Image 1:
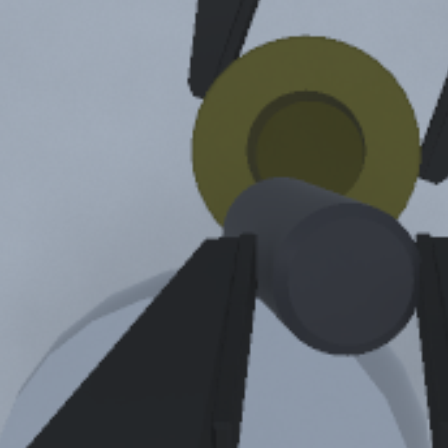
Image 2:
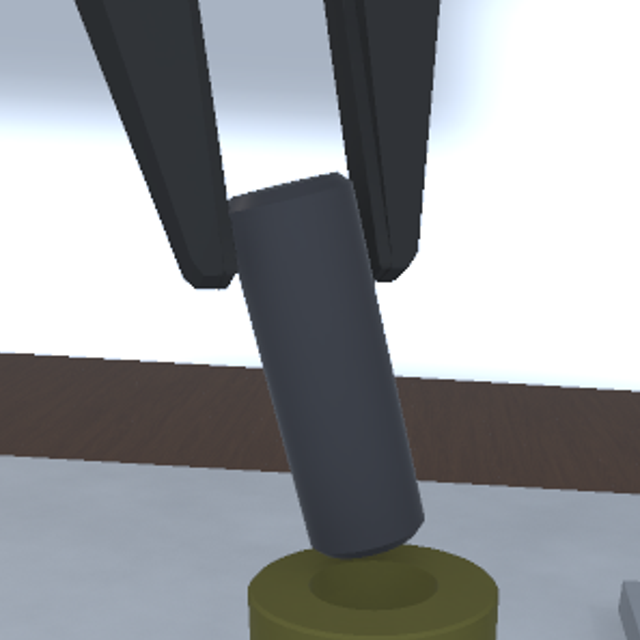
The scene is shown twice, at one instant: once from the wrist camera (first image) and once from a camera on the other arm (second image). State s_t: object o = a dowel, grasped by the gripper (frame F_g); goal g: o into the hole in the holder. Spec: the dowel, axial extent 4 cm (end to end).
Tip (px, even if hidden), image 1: (279, 234)
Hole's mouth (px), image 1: (306, 150)
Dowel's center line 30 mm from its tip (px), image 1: (329, 267)
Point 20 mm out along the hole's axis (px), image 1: (300, 143)
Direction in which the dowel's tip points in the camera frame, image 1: [-0.22, -0.06, 0.97]
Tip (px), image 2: (369, 538)
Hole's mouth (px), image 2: (373, 584)
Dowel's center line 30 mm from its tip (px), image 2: (306, 280)
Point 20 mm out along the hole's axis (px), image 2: (374, 403)
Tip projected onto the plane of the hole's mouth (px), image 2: (369, 550)
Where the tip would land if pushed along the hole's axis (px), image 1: (279, 234)

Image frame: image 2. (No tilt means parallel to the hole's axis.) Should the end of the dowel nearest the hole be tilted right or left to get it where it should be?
left

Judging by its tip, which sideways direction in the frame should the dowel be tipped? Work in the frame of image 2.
Left

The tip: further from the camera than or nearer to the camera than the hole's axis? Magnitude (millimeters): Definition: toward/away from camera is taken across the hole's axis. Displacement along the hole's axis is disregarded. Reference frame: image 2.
Further, 10.6 mm

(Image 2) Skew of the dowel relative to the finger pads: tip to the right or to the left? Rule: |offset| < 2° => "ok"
Right

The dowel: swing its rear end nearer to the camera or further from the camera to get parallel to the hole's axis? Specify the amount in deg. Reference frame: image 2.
0°

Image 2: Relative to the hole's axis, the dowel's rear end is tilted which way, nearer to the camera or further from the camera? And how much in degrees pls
0°

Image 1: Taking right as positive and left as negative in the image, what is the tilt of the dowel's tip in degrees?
-12°

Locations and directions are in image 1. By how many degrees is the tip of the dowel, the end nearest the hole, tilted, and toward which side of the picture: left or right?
12° to the left
